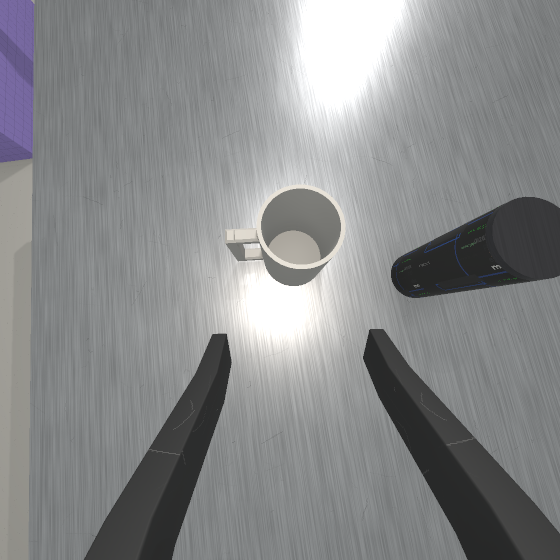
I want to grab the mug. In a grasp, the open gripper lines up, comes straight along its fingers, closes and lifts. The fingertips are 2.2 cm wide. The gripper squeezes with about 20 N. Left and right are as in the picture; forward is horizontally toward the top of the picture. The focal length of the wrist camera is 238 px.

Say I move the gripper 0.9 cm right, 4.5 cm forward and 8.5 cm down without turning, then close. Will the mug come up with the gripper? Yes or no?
No
